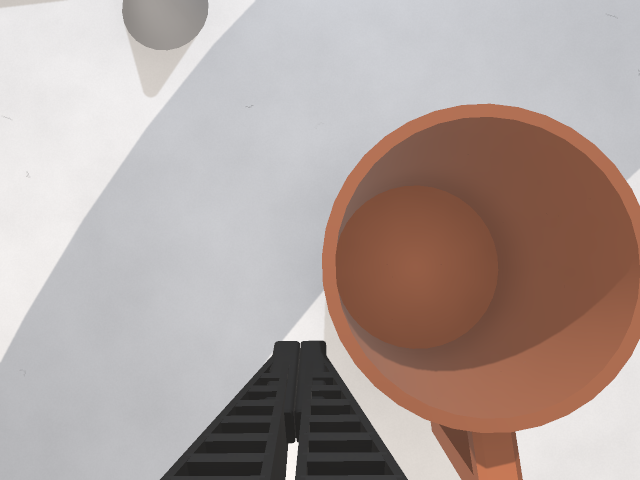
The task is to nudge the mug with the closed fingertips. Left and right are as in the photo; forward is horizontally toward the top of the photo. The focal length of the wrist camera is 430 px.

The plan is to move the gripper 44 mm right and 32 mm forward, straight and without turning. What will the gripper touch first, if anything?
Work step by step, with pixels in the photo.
Path of the gripper's tip: (301, 355) to (447, 248)
Height above the table: 77 mm to 77 mm
After 4 mm, a finger hits the mug at (354, 362).
Answer: The mug

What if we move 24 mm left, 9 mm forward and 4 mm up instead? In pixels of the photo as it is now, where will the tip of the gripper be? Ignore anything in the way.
(219, 325)

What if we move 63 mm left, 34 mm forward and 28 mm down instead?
(137, 246)
